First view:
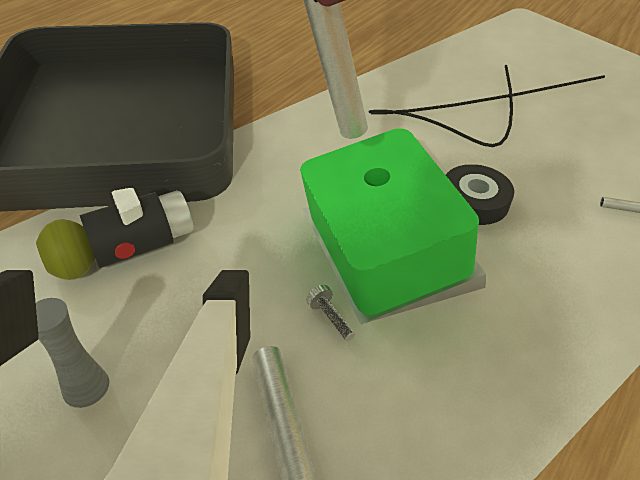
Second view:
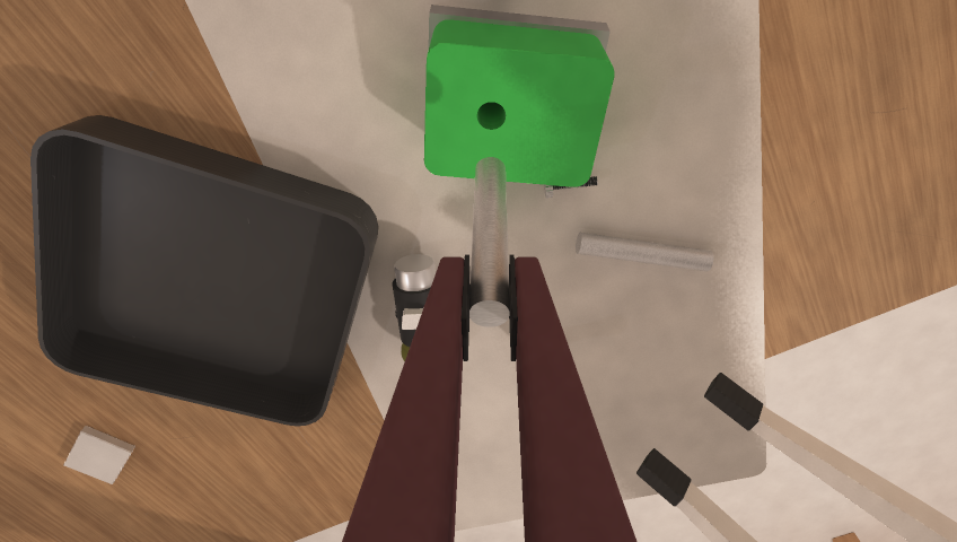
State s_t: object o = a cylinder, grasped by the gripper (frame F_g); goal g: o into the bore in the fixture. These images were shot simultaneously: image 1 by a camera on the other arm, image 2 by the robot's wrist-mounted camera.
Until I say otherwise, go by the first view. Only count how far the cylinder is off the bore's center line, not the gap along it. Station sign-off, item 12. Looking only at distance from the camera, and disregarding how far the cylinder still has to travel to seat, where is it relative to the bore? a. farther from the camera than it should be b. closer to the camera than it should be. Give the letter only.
b

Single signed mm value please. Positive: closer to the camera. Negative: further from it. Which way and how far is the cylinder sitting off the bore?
3.0

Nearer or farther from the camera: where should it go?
farther

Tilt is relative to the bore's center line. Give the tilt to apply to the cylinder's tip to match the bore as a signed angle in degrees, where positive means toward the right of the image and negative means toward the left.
-5°

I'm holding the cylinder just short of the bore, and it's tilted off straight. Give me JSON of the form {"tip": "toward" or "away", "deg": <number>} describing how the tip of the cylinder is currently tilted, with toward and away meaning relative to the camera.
{"tip": "away", "deg": 2}

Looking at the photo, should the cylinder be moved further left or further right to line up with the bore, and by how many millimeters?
Further right, 7.7 mm

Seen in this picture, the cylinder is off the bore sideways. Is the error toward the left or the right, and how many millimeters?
Toward the left, 7.7 mm
